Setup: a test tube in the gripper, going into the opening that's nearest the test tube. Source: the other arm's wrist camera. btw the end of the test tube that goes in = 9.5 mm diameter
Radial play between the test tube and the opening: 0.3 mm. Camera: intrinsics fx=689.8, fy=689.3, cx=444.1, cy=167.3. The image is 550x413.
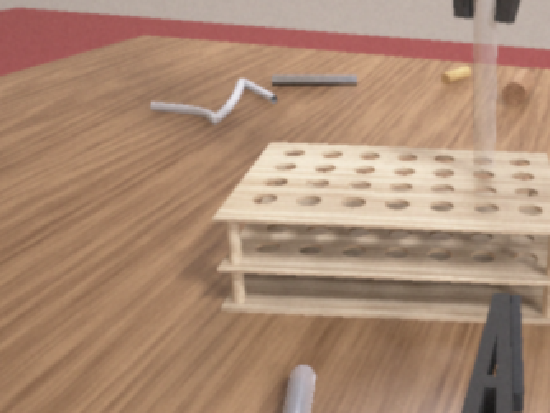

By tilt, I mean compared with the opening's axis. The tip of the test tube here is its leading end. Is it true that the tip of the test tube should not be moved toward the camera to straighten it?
No
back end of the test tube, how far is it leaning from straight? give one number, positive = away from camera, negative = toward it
-7°
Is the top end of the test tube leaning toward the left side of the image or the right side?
Left side
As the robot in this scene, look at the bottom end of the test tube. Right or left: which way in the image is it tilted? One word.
right
